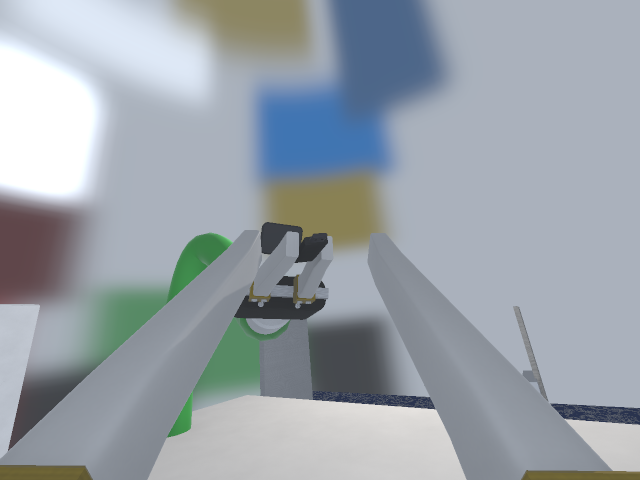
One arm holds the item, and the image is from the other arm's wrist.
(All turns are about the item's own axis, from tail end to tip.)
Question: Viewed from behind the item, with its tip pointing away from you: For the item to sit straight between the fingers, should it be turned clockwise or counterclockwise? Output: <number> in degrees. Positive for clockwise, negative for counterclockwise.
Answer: -11
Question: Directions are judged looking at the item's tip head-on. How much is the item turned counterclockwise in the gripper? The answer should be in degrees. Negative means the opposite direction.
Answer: 11
